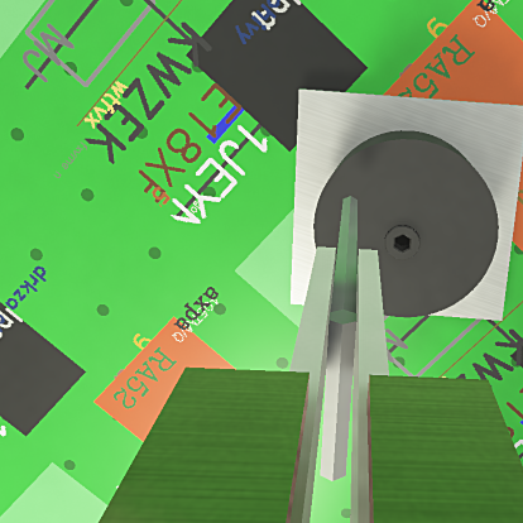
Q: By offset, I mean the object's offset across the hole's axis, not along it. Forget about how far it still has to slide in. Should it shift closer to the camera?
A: No
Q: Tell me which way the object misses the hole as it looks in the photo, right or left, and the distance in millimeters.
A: Left, 19.8 millimeters
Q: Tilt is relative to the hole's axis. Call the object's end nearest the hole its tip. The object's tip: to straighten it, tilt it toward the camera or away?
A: Away, by 1.8°.
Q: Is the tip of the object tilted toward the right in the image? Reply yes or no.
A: no
